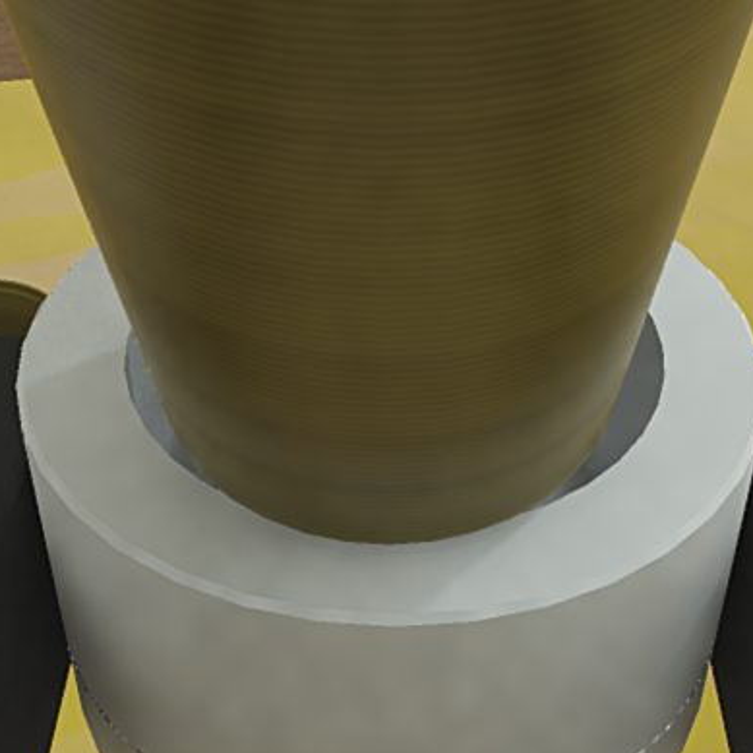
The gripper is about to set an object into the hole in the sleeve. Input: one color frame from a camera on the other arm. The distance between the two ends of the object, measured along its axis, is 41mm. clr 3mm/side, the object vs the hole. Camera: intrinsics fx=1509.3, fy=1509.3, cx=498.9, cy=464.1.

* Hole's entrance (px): (398, 343)
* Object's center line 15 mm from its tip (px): (387, 134)
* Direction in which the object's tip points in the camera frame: [-0.05, 0.64, 0.77]
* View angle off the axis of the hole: 52.2 degrees
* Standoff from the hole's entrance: 2.0 mm
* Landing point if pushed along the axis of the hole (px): (390, 392)
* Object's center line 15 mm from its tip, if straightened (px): (392, 109)
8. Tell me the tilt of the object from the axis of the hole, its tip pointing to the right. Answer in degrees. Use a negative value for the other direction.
0.7
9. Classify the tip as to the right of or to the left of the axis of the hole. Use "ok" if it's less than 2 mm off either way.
ok
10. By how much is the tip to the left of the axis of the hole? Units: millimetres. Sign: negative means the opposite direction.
0.4
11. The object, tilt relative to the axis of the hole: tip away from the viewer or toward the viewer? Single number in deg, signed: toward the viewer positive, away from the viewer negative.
-7.9
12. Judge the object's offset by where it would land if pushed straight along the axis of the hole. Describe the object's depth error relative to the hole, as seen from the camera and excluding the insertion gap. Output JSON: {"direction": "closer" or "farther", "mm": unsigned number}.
{"direction": "closer", "mm": 4.3}
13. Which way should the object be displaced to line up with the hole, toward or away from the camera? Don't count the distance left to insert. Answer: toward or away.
away
